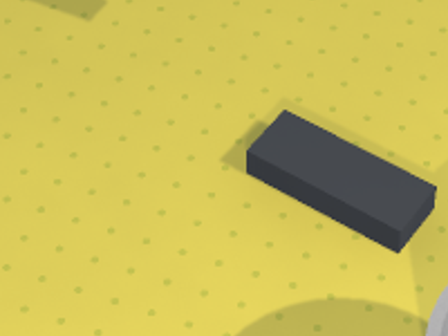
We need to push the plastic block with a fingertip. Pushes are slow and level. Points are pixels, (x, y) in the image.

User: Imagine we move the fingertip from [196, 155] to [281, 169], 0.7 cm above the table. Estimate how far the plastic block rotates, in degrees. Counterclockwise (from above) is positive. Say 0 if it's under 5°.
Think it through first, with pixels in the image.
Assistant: In the image, it goes mostly right.
The center of mass is at [339, 179].
The push's line passes through the center of mass.
Pushing right, through the center of mass, slides it with almost no turn.
Answer: 0
